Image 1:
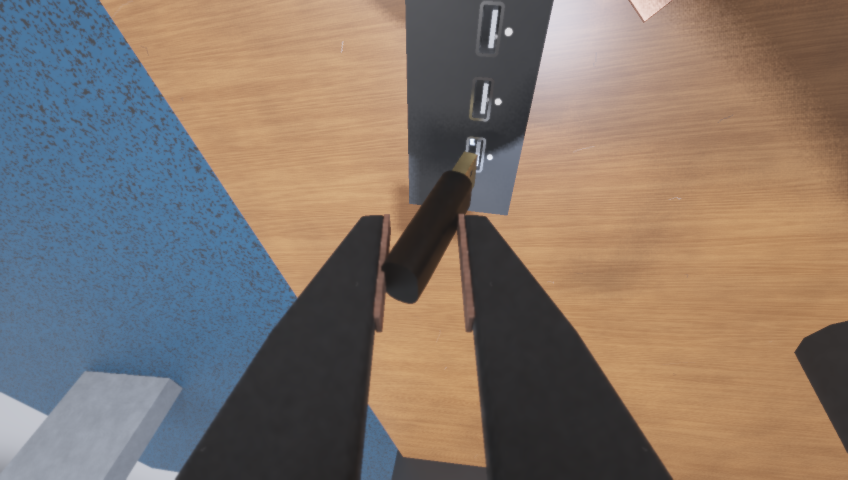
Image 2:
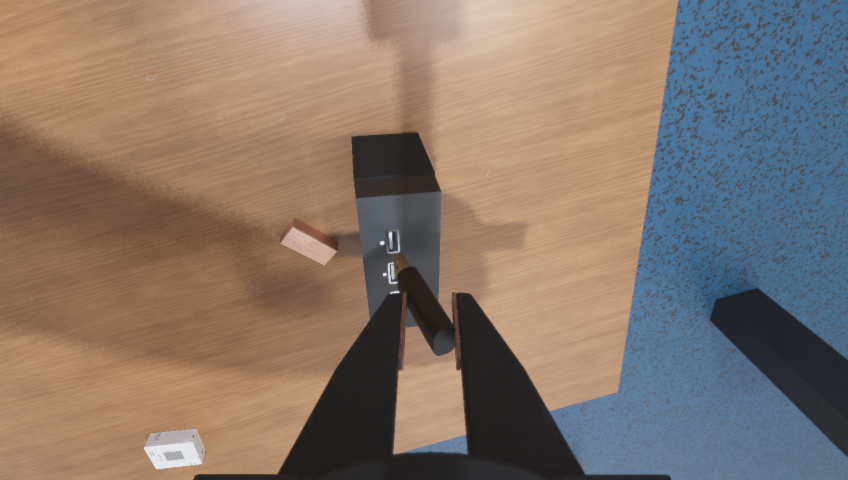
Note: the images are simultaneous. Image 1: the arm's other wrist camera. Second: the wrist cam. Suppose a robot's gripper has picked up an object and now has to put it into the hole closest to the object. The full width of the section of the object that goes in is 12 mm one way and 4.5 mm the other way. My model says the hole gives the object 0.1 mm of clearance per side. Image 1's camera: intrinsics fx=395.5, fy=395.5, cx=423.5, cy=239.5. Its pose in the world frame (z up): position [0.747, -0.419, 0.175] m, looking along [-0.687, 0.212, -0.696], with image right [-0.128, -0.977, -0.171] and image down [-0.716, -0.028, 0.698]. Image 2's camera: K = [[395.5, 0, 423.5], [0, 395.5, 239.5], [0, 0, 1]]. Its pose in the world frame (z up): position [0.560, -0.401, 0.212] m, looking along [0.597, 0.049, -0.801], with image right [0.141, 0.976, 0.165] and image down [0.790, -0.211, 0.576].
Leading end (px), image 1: (469, 168)
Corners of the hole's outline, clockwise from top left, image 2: (387, 231), (397, 230), (398, 251), (388, 252)
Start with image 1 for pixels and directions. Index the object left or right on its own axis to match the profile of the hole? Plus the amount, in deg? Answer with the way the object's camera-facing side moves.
Right, 1 degree
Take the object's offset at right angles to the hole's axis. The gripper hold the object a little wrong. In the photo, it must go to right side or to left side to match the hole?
Right side
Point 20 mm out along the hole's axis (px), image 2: (397, 267)
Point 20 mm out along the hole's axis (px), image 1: (469, 190)
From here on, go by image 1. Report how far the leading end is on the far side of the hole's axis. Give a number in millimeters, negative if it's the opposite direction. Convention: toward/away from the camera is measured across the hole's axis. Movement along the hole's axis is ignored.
-3.2
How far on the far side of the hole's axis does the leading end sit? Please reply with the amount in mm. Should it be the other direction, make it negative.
-3.2
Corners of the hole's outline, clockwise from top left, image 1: (469, 138), (483, 140), (479, 170), (466, 169)
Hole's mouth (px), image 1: (474, 155)
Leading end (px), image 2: (397, 263)
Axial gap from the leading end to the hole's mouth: 13.1 mm
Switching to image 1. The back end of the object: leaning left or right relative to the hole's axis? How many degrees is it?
Left, 14 degrees
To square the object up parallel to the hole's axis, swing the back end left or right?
Right
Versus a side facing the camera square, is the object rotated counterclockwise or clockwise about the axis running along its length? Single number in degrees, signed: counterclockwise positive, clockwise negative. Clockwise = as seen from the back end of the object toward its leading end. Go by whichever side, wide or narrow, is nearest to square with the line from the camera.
21
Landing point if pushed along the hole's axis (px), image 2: (394, 246)
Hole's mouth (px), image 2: (392, 241)
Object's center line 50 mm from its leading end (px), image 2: (445, 341)
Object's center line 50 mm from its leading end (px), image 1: (399, 283)
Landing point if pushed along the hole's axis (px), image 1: (473, 146)
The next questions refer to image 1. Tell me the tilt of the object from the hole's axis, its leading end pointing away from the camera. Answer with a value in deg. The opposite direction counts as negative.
-1
